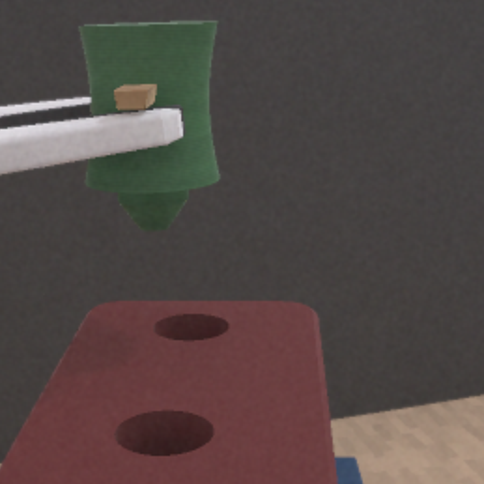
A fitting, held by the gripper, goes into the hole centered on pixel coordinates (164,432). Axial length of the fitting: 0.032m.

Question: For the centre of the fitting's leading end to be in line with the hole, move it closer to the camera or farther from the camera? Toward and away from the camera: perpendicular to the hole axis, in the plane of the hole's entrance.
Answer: closer

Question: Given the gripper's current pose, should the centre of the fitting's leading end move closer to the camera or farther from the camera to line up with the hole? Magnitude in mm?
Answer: 36 mm closer

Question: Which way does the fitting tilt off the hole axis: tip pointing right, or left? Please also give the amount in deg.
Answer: 0.2 degrees right

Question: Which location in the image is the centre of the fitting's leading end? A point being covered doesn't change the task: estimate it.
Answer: x=154, y=227

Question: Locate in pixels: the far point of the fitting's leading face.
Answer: x=154, y=224

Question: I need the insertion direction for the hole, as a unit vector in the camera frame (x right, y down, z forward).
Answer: [0.00, 0.96, 0.28]

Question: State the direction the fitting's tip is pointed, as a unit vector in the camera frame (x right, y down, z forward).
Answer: [0.00, 0.96, 0.28]

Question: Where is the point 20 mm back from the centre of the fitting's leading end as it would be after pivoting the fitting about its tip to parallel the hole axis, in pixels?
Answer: x=150, y=101

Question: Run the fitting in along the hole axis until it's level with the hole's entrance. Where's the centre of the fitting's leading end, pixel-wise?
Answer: x=158, y=332

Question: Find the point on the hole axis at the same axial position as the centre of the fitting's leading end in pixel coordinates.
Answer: x=157, y=300
